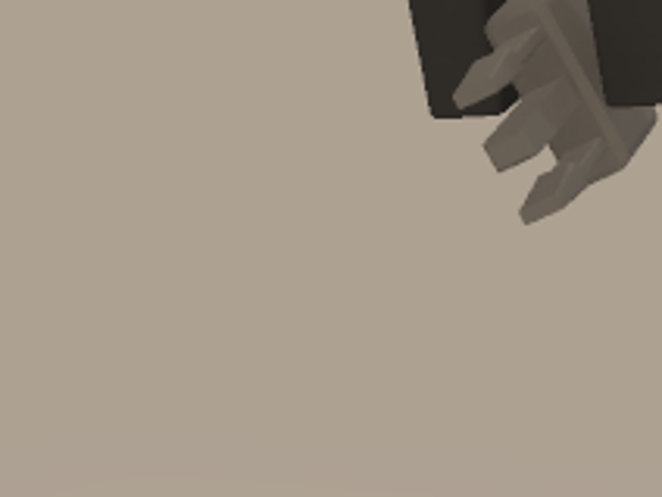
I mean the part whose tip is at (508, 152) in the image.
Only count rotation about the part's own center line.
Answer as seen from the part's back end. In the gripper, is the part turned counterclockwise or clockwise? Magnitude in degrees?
clockwise, 19.3°
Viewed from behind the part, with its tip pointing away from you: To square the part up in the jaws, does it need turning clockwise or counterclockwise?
counterclockwise
